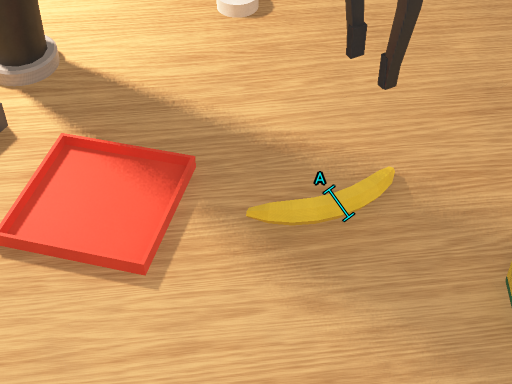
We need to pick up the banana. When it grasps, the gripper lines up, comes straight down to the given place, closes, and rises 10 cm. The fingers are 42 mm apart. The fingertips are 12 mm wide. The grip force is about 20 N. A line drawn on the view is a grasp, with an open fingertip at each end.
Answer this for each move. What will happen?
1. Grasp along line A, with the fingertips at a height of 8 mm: It's held firmly, and lifts cleanly.
